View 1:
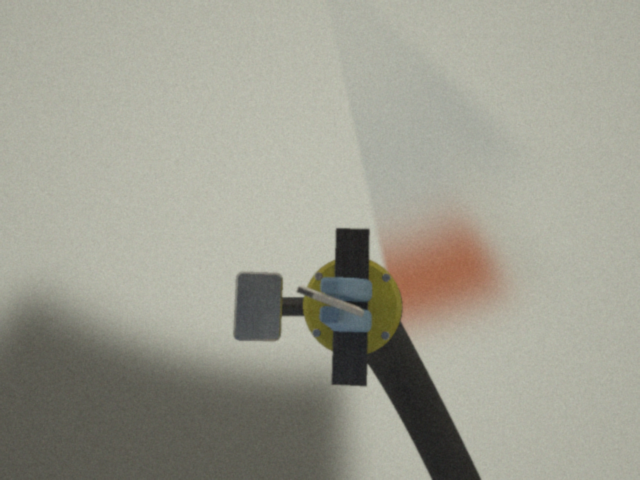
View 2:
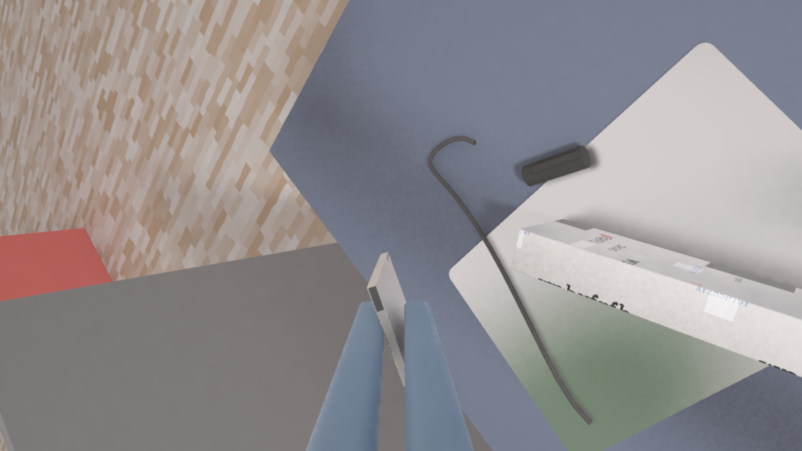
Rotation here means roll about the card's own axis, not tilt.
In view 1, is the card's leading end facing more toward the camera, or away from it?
Toward
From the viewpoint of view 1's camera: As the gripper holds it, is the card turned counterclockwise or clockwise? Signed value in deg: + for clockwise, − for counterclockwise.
19
